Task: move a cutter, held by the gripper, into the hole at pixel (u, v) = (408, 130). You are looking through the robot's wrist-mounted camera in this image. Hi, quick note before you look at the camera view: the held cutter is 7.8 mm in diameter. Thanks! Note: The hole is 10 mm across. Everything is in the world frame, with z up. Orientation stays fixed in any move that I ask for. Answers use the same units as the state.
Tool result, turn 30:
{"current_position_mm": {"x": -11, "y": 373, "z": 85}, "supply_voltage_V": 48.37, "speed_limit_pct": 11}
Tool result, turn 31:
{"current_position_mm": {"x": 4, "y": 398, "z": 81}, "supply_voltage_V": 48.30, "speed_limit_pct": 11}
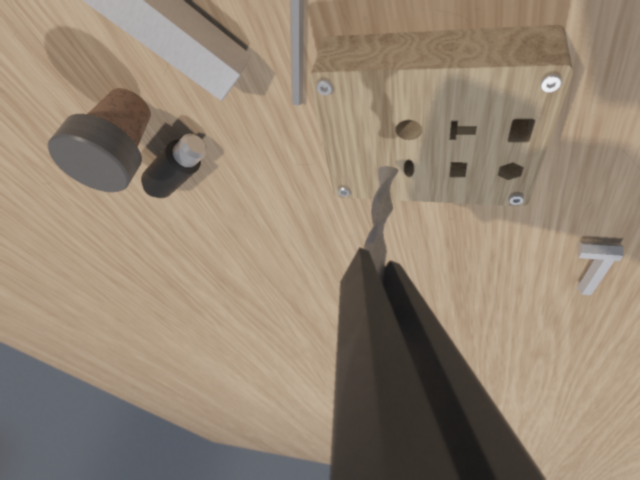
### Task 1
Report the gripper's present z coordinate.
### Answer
81 mm
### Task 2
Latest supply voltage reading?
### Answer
48.30 V
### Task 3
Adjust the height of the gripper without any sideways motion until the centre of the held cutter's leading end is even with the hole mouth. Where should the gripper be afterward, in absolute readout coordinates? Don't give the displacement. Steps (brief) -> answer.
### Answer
Now at {"x": 4, "y": 398, "z": 81}
Move by {"x": 0, "y": 0, "z": -12}
x: 4 + 0 = 4
y: 398 + 0 = 398
z: 81 - 12 = 69
Answer: {"x": 4, "y": 398, "z": 69}
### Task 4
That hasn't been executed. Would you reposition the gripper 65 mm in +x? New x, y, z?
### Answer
{"x": 69, "y": 398, "z": 81}
